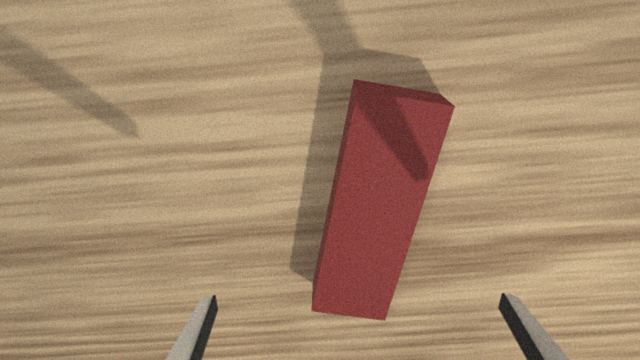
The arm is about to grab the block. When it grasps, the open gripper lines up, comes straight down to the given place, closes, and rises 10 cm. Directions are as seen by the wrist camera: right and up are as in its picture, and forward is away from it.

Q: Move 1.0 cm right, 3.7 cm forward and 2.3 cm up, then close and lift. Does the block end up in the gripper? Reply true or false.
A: true
